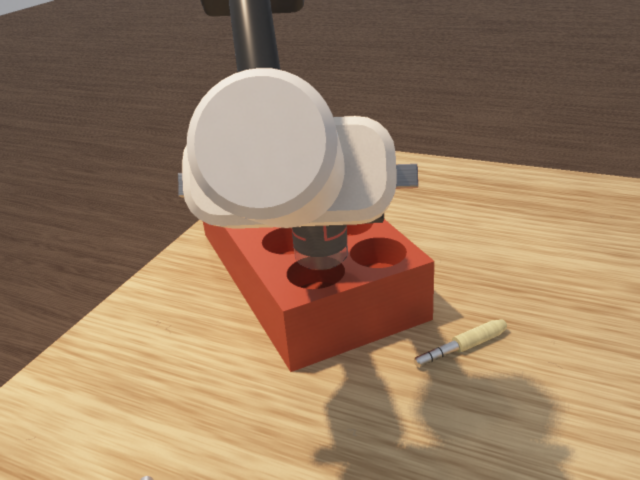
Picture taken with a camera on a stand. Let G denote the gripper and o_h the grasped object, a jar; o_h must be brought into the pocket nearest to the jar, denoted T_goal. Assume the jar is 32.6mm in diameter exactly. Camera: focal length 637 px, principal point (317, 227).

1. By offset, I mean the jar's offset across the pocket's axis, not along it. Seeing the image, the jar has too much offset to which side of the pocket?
The right

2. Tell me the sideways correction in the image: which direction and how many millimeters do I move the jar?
Left, 4 mm

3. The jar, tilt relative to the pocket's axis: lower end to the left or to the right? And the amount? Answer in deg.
0 degrees
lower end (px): (321, 256)
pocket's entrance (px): (315, 271)
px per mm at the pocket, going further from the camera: 0.9
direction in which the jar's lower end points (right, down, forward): [0.07, 0.86, 0.50]
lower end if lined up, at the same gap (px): (314, 259)
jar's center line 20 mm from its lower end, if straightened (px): (319, 228)
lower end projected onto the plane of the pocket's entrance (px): (322, 268)
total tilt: 0 degrees
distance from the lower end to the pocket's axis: 5 mm
